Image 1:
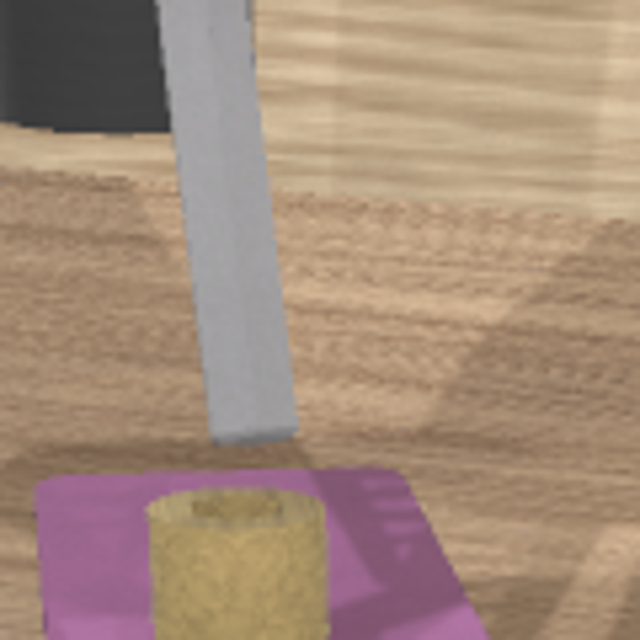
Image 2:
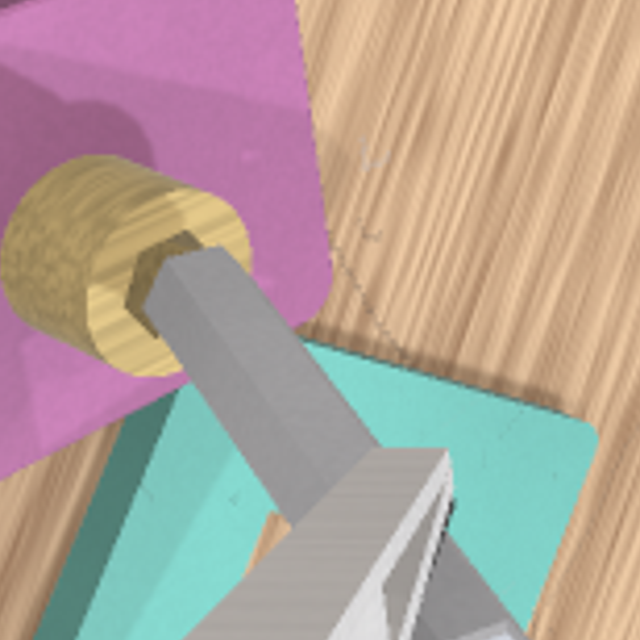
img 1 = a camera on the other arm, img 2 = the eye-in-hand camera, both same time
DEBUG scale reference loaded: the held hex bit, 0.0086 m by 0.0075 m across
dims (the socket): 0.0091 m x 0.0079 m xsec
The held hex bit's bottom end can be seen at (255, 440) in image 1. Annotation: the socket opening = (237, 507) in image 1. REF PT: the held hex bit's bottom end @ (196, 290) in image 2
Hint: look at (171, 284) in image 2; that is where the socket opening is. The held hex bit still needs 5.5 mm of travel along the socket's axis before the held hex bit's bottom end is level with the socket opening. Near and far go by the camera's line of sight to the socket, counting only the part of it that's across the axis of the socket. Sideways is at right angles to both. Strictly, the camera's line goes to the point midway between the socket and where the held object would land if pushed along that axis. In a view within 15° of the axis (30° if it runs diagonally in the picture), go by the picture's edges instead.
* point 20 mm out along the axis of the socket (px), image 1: (227, 275)
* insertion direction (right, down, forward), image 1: [-0.02, 0.91, 0.41]
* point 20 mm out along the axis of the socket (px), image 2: (338, 358)
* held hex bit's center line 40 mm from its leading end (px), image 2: (397, 568)
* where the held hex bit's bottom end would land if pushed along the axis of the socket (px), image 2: (151, 270)
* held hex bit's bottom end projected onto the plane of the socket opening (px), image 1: (257, 503)

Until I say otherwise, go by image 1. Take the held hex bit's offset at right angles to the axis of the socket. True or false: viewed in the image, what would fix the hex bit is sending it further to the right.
False

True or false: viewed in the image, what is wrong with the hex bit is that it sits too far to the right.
True

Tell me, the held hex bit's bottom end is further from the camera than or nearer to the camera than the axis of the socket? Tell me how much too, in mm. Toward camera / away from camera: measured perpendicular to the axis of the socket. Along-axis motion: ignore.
further, 1.6 mm

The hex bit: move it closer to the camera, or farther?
Closer

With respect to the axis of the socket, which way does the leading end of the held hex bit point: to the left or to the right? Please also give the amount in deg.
right, 5°

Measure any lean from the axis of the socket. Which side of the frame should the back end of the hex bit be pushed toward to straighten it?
Right

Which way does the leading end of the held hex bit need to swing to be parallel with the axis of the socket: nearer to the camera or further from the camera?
further

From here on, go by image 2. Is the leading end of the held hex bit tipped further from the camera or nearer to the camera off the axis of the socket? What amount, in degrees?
further, 12°
